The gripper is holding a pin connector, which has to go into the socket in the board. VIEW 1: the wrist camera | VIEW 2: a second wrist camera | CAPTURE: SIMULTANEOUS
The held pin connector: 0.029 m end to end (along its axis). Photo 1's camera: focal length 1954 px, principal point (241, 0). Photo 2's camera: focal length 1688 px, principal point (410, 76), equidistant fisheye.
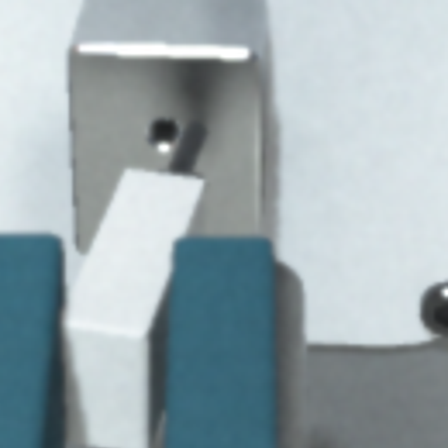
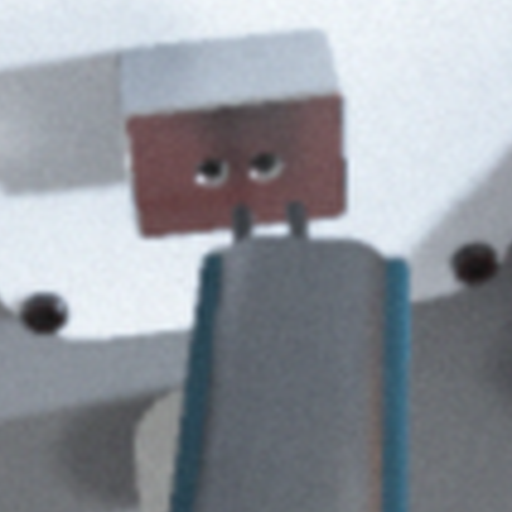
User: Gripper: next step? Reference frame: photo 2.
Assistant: Tilt the pin connector's tail end 2 degrees to the right and 8 degrees further from the camera, pivoting on its tip. Shift the pin connector 2 mm to the left and 3 mm nearer to the camera. Then guide it straight in.
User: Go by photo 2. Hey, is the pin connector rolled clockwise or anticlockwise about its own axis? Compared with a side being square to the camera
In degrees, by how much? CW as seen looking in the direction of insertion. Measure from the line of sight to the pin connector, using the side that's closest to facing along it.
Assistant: Clockwise, 3 degrees
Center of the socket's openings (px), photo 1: (164, 159)
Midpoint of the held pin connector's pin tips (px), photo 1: (195, 157)
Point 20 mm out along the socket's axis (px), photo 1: (137, 304)
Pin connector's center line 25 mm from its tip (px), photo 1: (117, 357)
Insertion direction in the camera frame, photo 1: [0.06, -0.46, 0.88]
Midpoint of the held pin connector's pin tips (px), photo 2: (268, 210)
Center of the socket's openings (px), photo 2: (237, 169)
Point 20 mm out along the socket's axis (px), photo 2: (261, 308)
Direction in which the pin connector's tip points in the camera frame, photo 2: [-0.13, -0.44, 0.89]
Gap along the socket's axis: 3 mm
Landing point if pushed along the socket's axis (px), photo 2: (264, 190)
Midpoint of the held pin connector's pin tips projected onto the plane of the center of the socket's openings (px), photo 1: (199, 136)
